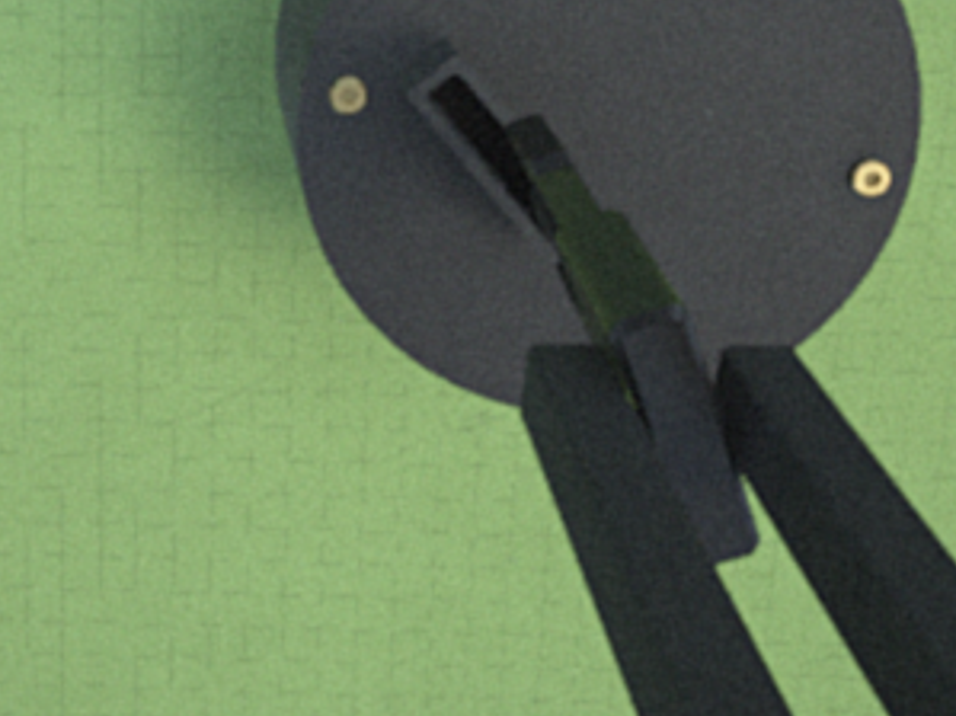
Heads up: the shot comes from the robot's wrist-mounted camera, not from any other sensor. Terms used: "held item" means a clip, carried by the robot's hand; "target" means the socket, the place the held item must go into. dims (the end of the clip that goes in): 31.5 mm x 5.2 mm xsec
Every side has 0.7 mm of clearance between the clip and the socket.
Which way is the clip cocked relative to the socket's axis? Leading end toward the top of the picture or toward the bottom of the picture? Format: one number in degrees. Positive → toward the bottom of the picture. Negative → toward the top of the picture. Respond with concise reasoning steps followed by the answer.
Leading end at (550, 198)
30 mm back along its center line: (632, 342)
If it were straight, that would be at (636, 302)
The difference has a component of 43.0 px toward the bottom of the picture
At about 7.96 px/mm, that's 43.0 / 7.96 = 5.4 mm
Its tail end leans asin(5.4 / 30) = 10° that way, so its leading end points toward the top of the picture
Final answer: -10

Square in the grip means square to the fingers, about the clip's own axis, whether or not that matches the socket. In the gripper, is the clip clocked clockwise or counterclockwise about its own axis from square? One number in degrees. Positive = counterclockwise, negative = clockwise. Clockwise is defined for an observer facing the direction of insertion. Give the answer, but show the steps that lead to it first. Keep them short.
Across its leading end, its midline runs from (532, 203) to (568, 192)
Square in the fingers, that would run from (532, 197) to (568, 198)
So it's rolled about 22° counterclockwise
Final answer: 22

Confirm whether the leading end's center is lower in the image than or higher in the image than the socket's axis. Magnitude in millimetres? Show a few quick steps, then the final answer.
Leading end at (550, 198), socket at (505, 160)
Gap along the axis ≈ 12.9 mm
Pushed straight in, it lands at (522, 164)
Its miss has a component of 4.2 px toward the bottom of the picture
Scale that way ≈ 6.1 px/mm
Offset = 4.2 / 6.1 = 0.7 mm
Final answer: 0.7 mm lower

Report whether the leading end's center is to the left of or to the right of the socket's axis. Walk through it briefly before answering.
Leading end at (550, 198), socket at (505, 160)
Gap along the axis ≈ 12.9 mm
Pushed straight in, it lands at (522, 164)
Its miss has a component of 17.3 px right
Scale that way ≈ 6.44 px/mm
Offset = 17.3 / 6.44 = 2.7 mm
Final answer: right

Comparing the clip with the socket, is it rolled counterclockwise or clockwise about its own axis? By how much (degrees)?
18° clockwise

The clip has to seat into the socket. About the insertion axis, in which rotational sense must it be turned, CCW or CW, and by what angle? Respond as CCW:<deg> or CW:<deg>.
CCW:18
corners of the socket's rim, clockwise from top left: (423, 96), (457, 69), (586, 223), (553, 248)
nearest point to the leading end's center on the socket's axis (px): (531, 193)
